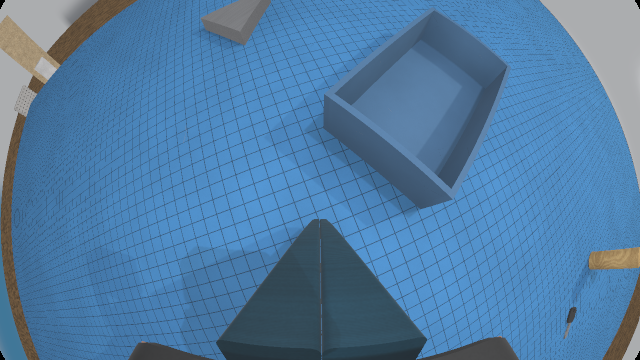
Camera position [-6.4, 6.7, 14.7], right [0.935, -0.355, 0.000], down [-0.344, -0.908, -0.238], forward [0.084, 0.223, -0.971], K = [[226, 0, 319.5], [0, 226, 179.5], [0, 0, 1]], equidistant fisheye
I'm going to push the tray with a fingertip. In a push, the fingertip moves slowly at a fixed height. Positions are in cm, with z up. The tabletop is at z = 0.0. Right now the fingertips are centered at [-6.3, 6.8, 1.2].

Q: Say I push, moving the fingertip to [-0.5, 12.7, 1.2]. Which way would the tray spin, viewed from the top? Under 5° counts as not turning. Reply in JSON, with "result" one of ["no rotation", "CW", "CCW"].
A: {"result": "CW"}
